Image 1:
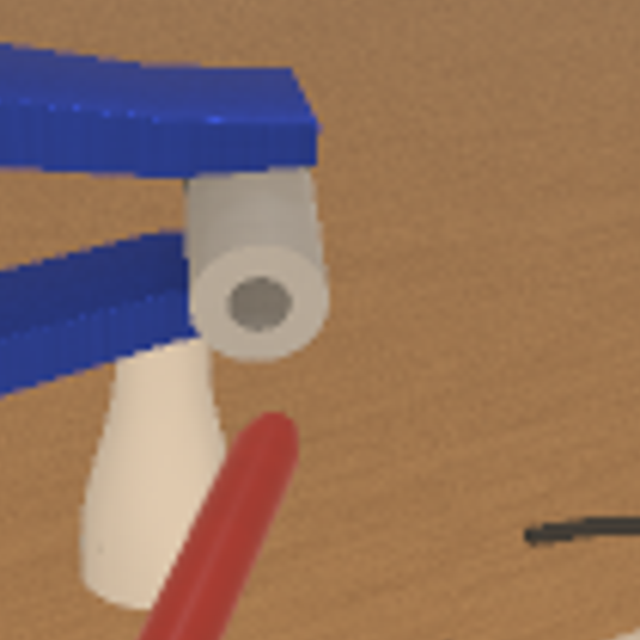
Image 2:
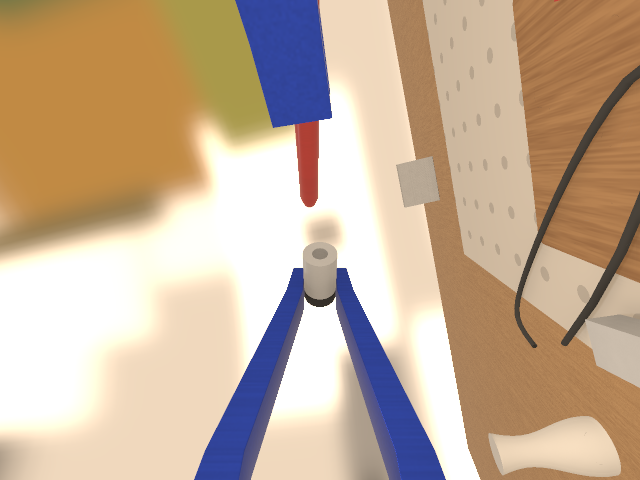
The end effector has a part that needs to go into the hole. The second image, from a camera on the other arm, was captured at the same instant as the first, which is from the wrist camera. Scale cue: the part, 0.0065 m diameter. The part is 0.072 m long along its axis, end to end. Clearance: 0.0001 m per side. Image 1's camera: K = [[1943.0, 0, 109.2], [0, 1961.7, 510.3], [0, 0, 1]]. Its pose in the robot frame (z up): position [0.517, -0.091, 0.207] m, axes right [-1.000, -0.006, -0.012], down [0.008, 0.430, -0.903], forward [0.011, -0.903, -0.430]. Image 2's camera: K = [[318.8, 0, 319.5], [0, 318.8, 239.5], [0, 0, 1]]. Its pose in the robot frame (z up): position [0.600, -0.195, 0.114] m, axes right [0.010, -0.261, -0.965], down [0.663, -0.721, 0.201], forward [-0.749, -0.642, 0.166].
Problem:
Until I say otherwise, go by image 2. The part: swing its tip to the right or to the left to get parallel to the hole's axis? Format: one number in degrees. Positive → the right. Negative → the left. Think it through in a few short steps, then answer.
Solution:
Tip at (309, 202)
30 mm back along its center line: (307, 139)
If it were straight, that would be at (307, 120)
The difference has a component of 0.0 px to the right
At about 3.42 px/mm, that's 0.0 / 3.42 = 0.0 mm
Its back end leans asin(0.0 / 30) = 0° that way
=> 0
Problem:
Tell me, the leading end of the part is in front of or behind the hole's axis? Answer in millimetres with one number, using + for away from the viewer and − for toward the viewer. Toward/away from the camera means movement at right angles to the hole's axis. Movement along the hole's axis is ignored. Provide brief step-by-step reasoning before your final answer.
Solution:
Image 2: tip at (309, 202), hole at (319, 253)
Image 1: tip at (275, 430), hole at (259, 304)
Let g be the gap along the axis, d the offset away from image 2's camera, and s the offset to the right in image 2
s ≈ -3.8 mm
In image 2 it looks 18.7 mm out along the axis: 0.72 g + 0.69 d + 0.01 s = 18.7
In image 1 it looks 0.4 mm across the axis (right is positive): 0.99 d - 0.11 s = 0.4
Solving: g = 26.0 mm, d = 0.0 mm
=> 0.0
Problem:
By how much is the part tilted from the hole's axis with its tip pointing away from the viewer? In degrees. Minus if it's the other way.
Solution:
19
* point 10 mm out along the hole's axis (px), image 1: (264, 361)
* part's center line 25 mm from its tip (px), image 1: (195, 606)
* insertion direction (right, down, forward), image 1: [0.00, -0.65, 0.76]
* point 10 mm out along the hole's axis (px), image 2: (319, 235)
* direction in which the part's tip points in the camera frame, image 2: [-0.01, 0.49, 0.87]
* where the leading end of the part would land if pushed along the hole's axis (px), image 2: (310, 253)
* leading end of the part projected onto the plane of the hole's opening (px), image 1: (260, 274)
